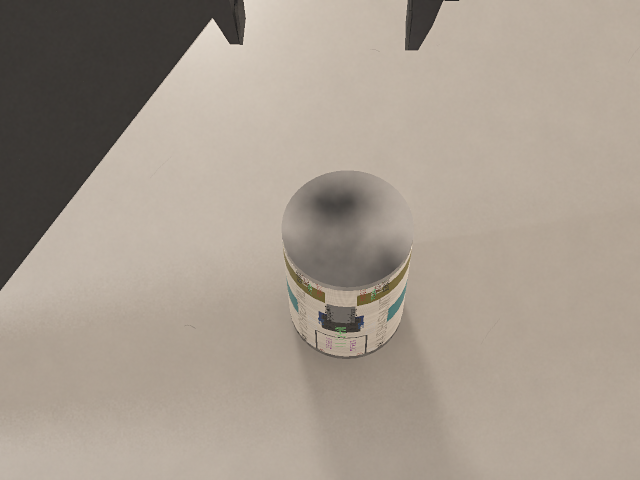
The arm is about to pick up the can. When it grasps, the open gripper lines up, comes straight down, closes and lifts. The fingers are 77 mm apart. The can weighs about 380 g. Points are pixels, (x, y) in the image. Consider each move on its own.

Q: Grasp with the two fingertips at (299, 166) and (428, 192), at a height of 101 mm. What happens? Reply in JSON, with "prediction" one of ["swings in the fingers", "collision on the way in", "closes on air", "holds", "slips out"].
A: {"prediction": "slips out"}

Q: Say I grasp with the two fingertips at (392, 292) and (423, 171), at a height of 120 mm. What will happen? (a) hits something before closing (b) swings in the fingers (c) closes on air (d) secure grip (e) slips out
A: c
